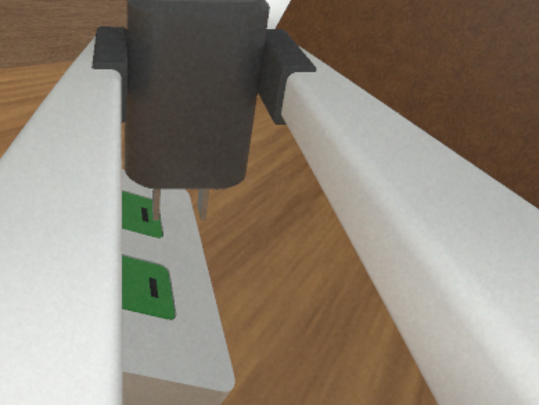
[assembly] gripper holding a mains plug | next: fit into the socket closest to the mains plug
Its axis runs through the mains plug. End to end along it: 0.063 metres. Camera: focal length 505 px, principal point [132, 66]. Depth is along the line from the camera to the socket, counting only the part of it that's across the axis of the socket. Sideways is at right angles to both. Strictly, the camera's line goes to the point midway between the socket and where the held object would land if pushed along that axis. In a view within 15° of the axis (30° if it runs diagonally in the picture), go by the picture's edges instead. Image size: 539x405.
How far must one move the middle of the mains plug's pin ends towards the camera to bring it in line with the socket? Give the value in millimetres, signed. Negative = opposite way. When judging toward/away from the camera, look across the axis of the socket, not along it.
-3.5

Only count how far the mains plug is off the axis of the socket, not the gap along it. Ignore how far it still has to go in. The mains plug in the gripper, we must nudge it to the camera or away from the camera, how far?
Away from the camera, 3.5 mm.

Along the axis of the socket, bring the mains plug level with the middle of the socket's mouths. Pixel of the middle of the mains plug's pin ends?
[134, 292]

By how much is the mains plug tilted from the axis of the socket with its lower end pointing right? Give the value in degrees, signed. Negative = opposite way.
+19

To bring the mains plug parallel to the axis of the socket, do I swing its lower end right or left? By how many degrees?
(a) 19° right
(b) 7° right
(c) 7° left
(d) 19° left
d

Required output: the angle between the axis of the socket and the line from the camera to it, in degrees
47°

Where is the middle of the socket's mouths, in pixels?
[134, 282]

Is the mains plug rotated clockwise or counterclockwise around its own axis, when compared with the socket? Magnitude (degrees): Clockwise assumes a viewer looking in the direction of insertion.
Clockwise, 2°

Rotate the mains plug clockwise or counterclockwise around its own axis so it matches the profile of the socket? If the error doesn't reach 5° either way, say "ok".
ok

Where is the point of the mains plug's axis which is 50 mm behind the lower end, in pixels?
[191, 44]

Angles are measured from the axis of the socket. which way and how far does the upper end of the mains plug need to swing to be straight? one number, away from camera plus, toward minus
+9°
